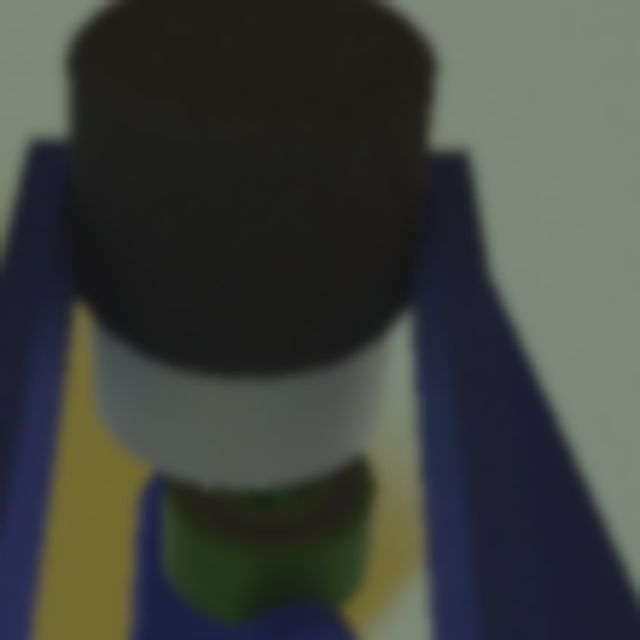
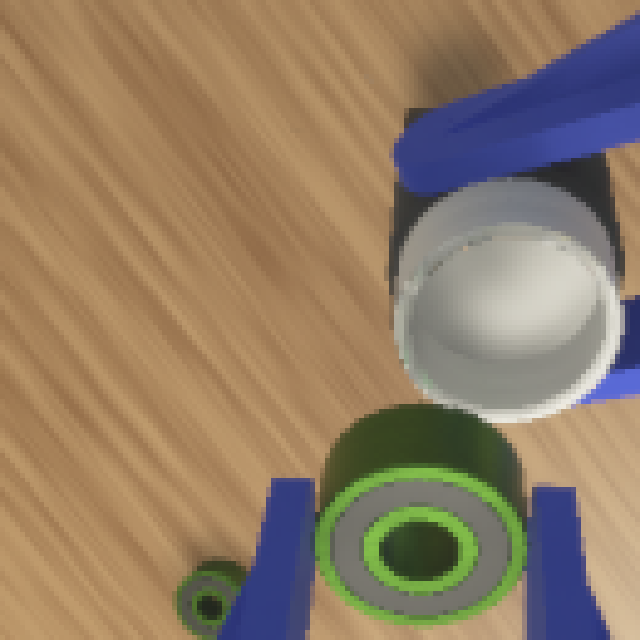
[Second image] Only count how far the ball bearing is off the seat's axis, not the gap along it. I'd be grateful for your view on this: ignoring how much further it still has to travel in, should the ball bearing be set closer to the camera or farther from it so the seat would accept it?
closer

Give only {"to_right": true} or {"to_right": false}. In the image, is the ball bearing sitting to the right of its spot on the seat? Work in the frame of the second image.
{"to_right": false}

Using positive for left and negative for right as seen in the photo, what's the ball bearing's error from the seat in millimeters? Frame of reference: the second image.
+10.8 mm

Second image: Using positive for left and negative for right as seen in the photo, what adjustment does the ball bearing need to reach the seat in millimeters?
-10.8 mm
